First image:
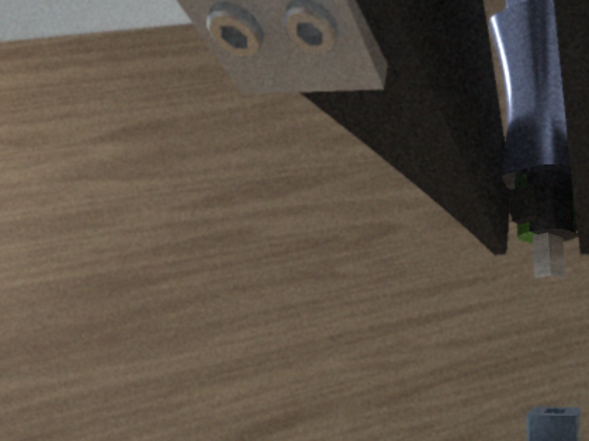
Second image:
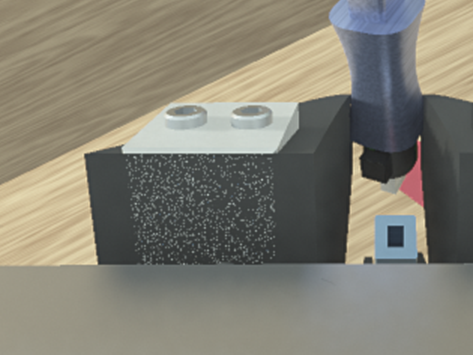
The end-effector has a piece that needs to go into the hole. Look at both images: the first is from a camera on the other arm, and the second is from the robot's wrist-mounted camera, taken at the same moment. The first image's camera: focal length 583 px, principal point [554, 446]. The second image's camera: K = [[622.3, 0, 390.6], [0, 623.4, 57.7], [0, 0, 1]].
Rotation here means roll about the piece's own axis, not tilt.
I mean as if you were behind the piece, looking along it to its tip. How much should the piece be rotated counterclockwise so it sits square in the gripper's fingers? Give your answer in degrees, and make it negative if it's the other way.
24.1

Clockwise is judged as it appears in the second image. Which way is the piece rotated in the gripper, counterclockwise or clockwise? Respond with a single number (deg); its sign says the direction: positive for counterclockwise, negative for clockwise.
-24.1
